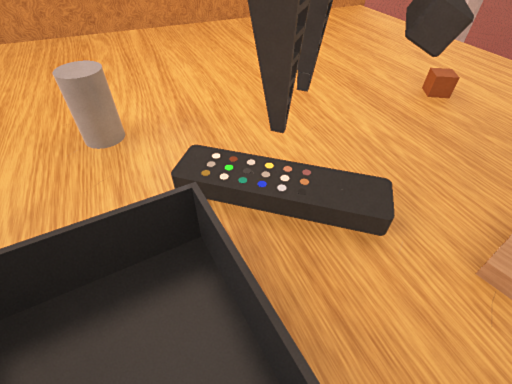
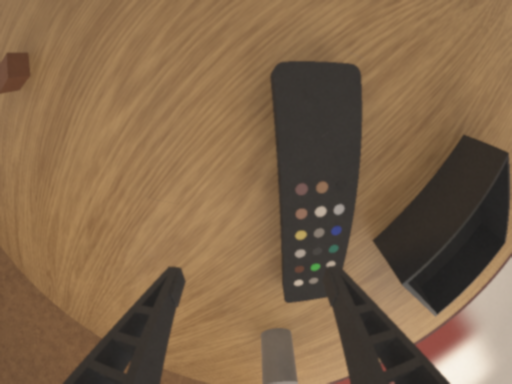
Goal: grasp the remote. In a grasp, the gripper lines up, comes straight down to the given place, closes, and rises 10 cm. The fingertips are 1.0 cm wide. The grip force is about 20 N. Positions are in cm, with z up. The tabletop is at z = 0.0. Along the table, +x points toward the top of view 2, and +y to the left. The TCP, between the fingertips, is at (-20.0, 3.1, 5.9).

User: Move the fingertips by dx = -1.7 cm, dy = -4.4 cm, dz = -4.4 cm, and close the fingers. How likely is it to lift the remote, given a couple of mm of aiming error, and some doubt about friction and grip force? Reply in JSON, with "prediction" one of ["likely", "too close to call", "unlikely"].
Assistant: {"prediction": "likely"}

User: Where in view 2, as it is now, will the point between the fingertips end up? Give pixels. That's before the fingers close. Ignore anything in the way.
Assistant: (317, 241)

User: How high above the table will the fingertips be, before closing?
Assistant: 1.5 cm
